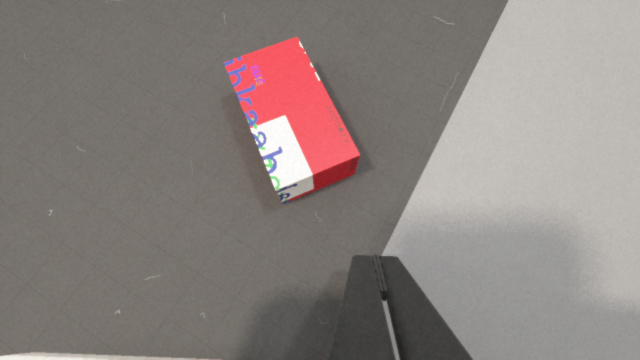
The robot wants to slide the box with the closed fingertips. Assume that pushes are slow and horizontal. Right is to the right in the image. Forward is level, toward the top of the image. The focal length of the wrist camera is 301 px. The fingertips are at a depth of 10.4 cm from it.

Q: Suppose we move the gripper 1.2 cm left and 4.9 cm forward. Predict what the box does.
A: It slides, and turns counterclockwise by about 10° (seen from above).

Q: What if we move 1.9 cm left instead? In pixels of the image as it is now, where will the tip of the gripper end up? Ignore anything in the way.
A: (319, 259)
